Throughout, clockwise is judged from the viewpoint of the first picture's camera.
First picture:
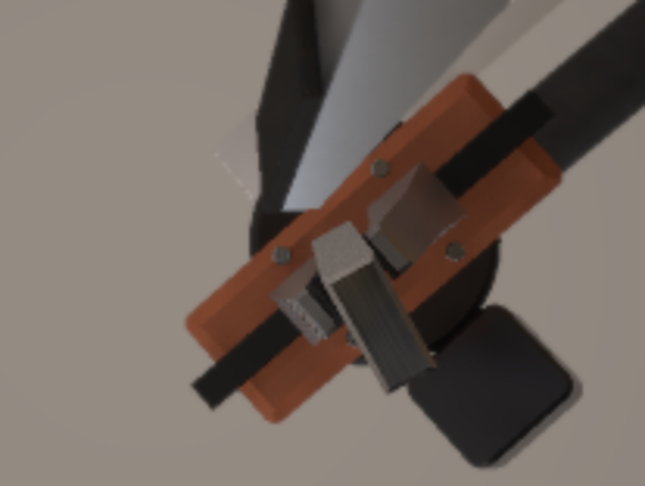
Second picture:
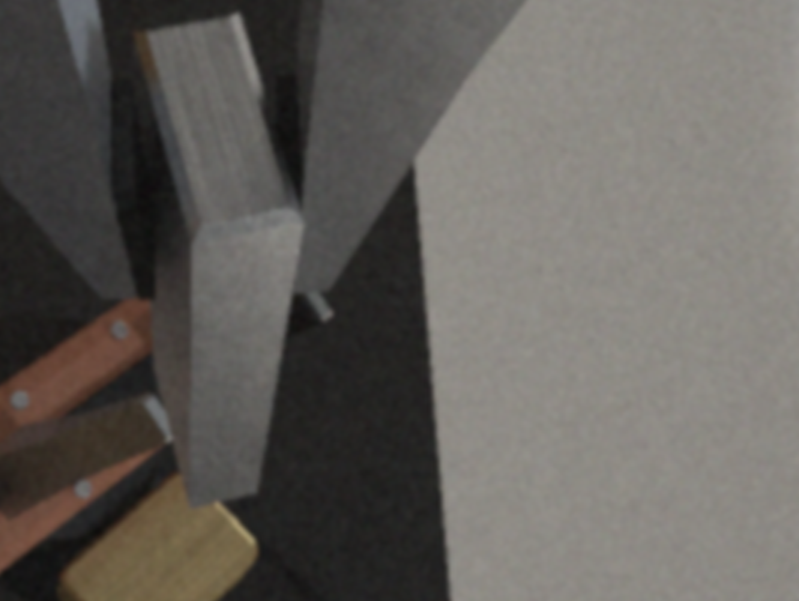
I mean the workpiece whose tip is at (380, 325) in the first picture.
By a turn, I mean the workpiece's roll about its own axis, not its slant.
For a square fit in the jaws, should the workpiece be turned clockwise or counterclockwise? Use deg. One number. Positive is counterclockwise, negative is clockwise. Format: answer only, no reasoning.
13

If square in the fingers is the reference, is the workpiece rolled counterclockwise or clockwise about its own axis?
Clockwise

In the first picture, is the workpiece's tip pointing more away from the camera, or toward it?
Toward
